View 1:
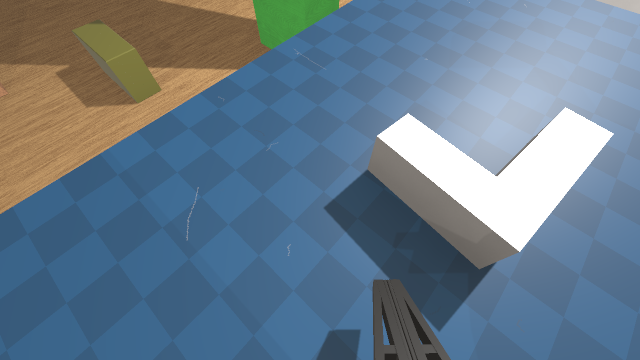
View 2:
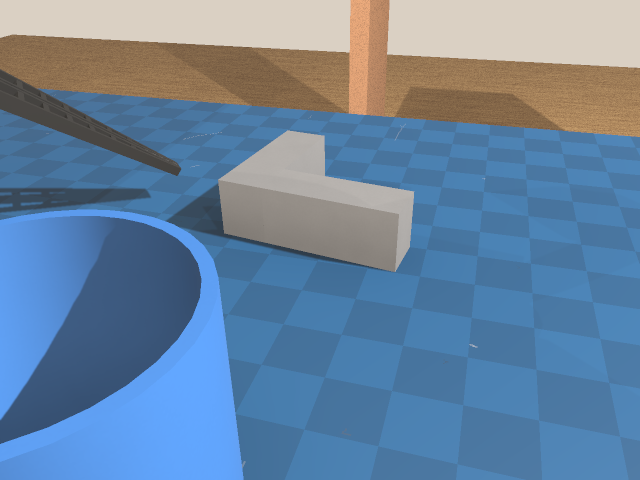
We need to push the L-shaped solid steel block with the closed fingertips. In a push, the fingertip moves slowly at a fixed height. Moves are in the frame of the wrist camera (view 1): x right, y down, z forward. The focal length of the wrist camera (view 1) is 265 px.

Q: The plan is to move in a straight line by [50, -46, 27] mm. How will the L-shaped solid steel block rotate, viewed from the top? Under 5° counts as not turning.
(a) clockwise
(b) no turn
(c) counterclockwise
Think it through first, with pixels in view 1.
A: The push goes from [385, 283] to [470, 173].
In view 1, it goes mostly up.
The center of mass is at [487, 180]. Projected to the push's height, it's at [490, 176].
The push's line passes left of the center of mass.
Pushing up, left of the center of mass, turns it clockwise.
Answer: a
